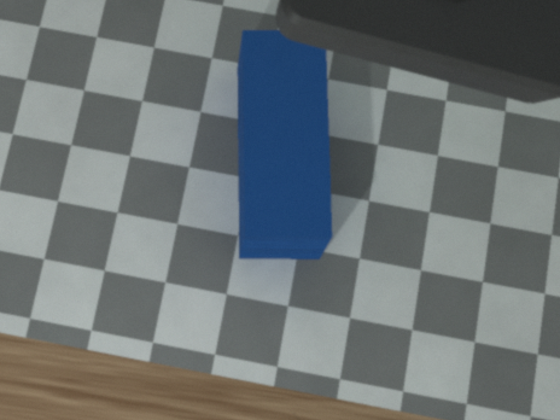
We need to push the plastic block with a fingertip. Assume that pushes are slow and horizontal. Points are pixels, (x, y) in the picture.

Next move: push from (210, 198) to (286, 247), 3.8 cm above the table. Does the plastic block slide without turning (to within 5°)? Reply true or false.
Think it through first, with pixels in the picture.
In the picture, it goes mostly right.
The center of mass is at (281, 146). Projected to the push's height, it's at (285, 135).
The push's line passes below the center of mass.
Pushing right, below the center of mass, turns it counterclockwise.
Answer: false
